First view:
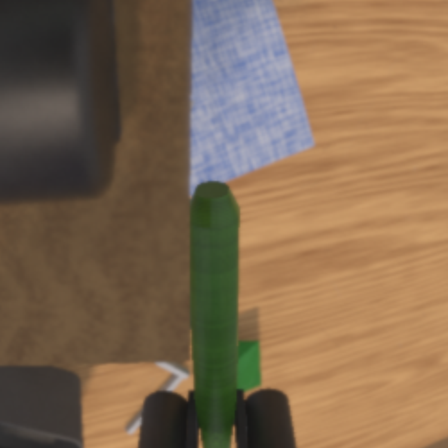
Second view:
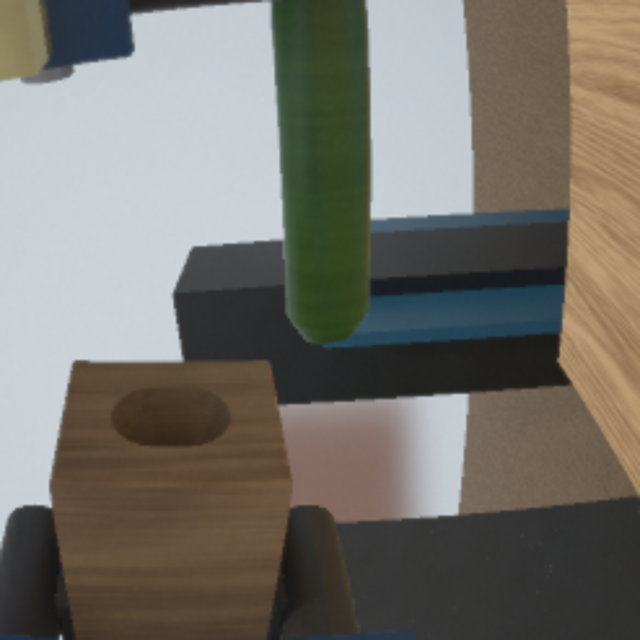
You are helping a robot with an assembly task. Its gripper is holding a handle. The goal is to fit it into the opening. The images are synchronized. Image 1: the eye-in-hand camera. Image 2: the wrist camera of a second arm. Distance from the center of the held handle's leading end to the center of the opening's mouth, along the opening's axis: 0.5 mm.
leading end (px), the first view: [212, 189]
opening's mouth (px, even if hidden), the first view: [83, 281]
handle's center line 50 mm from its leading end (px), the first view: [216, 404]
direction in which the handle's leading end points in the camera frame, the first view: [-0.01, -0.85, -0.53]
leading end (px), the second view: [327, 333]
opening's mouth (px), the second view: [171, 415]
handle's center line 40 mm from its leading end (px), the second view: [321, 56]
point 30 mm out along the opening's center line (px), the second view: [171, 185]
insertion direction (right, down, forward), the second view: [0.00, 0.84, 0.55]
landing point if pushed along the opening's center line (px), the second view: [327, 336]
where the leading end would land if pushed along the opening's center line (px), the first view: [212, 186]
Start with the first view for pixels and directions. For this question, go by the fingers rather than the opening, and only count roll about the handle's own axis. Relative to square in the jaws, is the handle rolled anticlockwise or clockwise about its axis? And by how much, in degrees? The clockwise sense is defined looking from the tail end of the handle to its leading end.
anticlockwise, 4 degrees
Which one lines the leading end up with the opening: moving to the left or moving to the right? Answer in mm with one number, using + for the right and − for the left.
-18.3
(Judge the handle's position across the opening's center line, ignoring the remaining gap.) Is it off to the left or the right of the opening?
right
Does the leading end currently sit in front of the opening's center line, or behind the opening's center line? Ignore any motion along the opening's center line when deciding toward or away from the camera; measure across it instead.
behind
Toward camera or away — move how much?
22.4 mm toward the camera.
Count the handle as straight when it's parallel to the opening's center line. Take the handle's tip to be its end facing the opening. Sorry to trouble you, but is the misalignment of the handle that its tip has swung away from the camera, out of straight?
Yes
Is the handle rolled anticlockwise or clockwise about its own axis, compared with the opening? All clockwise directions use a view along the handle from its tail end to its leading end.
anticlockwise
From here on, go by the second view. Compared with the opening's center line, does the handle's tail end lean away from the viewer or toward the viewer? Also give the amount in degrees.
away, 1 degree
